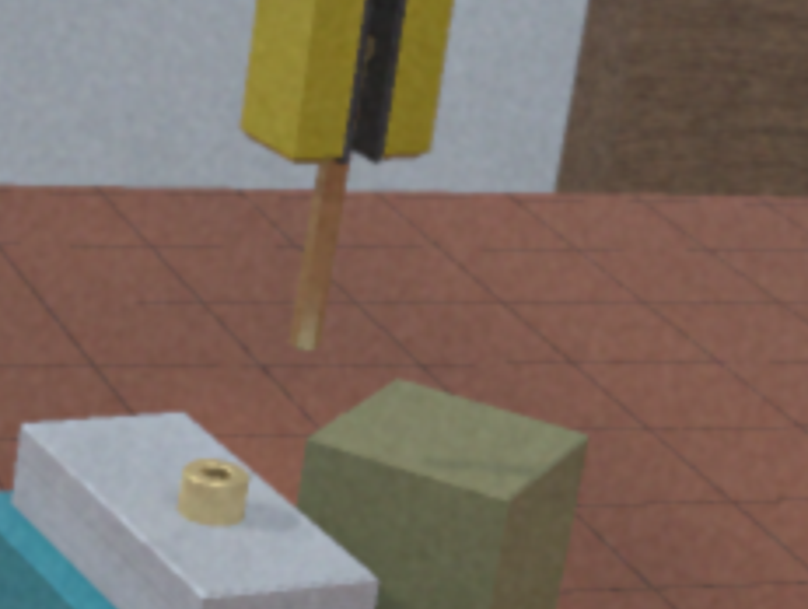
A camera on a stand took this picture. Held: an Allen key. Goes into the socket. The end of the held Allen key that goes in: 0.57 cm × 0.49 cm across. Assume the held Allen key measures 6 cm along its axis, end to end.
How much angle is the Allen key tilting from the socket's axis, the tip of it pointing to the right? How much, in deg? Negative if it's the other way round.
-1
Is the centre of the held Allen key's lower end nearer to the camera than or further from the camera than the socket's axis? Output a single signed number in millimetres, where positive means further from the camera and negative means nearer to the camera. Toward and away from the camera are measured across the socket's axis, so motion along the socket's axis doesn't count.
+36.1
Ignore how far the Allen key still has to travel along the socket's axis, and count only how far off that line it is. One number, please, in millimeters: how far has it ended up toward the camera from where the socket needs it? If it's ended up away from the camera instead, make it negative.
-36.1 mm
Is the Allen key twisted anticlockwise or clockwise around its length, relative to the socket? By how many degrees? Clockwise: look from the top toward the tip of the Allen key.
Hard to tell from this view: somewhere between 13° clockwise and 39° anticlockwise. I'd look again from closer, or from another side.
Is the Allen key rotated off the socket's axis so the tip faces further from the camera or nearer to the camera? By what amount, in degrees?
Further, 2°
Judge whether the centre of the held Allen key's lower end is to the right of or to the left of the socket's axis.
Right
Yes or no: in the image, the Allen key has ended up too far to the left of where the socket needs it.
No
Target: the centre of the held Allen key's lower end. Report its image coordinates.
[304, 345]
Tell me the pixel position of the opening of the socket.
[216, 471]
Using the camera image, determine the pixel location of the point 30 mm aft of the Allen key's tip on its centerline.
[329, 191]
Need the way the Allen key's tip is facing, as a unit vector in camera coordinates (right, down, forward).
[-0.14, 0.90, 0.42]
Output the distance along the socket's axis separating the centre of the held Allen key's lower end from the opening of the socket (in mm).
12.0 mm
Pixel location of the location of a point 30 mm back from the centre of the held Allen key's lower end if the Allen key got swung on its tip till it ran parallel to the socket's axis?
[327, 189]
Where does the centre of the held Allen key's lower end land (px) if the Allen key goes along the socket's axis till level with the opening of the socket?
[295, 406]
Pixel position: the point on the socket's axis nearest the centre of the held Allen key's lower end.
[225, 407]
